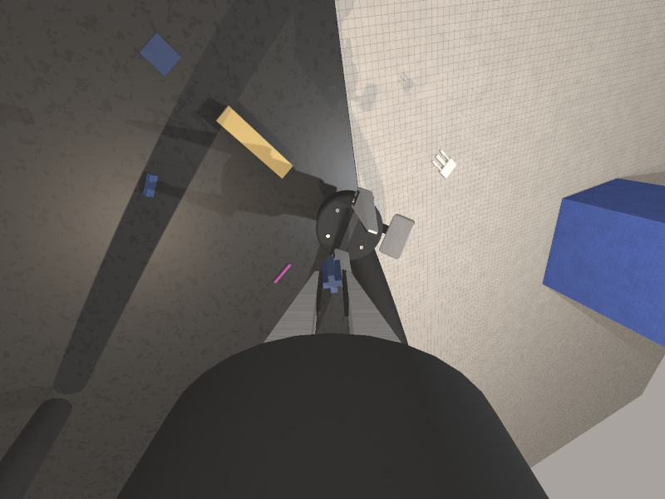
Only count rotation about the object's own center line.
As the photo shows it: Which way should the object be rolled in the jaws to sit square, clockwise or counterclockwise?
Clockwise
